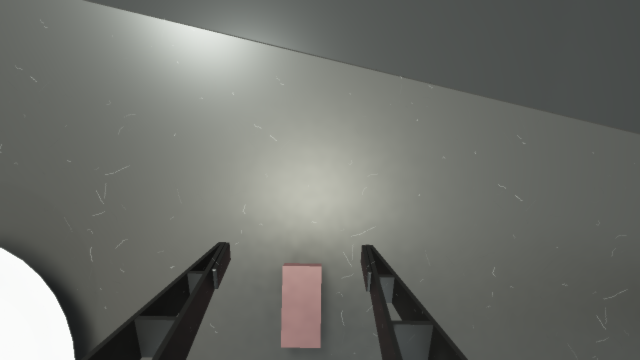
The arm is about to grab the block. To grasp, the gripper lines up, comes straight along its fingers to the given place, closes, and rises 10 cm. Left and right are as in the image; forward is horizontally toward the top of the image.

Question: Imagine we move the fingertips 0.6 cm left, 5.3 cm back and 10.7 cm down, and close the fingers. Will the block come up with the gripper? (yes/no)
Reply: yes

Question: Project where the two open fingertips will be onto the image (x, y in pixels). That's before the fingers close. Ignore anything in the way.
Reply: (255, 306) and (336, 308)

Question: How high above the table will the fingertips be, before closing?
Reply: 1.1 cm
